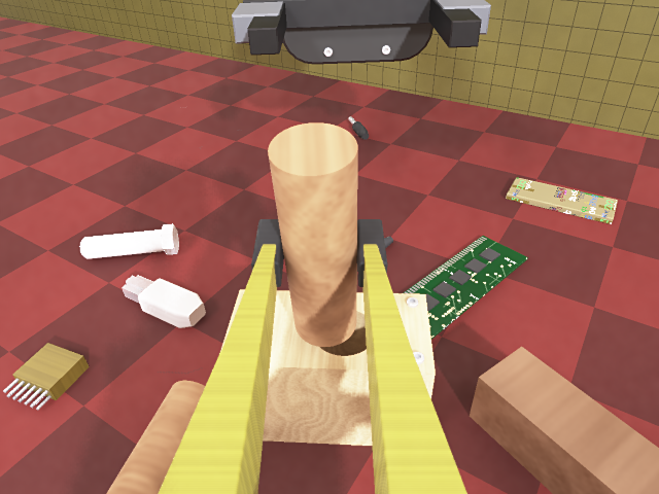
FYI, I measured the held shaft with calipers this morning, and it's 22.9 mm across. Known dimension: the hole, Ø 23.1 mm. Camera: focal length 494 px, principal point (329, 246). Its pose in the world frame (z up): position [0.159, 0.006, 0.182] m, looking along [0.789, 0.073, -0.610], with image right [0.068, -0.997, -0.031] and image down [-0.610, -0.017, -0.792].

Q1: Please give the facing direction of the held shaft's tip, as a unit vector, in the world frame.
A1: [0.16, 0.00, -0.99]
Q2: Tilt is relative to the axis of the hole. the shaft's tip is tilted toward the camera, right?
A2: no
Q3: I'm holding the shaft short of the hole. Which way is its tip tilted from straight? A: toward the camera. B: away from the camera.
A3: B
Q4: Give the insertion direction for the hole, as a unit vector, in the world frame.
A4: [0.00, 0.00, -1.00]
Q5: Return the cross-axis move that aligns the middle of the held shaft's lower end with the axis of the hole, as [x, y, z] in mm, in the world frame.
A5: [-1.9, -6.9, 0.0]
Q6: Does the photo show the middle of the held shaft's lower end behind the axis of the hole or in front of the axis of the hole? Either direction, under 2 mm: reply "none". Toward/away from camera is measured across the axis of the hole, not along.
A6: Behind
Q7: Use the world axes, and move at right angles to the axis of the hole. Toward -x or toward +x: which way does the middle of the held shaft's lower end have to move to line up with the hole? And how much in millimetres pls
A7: 2 mm -x
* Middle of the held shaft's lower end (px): (325, 320)
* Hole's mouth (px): (344, 331)
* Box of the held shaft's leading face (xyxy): [294, 295, 356, 347]
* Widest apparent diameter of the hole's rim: 63 px
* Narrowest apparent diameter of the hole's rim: 47 px
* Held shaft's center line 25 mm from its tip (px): (322, 276)
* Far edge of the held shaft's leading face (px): (325, 295)
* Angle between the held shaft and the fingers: 84°
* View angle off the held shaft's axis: 35°
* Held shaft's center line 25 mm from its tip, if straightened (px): (323, 267)
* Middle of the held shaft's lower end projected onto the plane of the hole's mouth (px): (326, 326)
